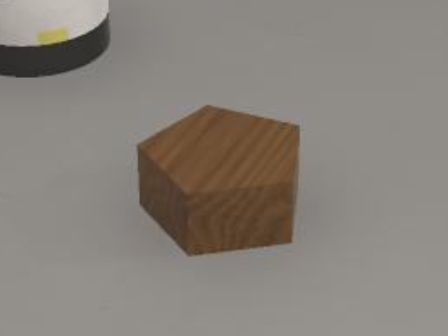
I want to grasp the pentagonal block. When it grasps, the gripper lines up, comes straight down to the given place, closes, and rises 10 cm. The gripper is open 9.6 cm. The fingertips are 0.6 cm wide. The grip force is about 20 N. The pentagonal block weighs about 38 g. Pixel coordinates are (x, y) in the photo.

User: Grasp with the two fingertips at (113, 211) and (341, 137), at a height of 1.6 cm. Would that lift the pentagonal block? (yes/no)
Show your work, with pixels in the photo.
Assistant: Way in: clear.
The fingers overlap it by 1.0 cm from their tips.
Width at the pads: 5.6 cm
Once gripped, the pads press on it head-on.
Weight: about 38 g
Center of mass: (225, 179), 0.5 cm horizontally from the middle of where it's gripped
The pads can hold that.
Answer: yes
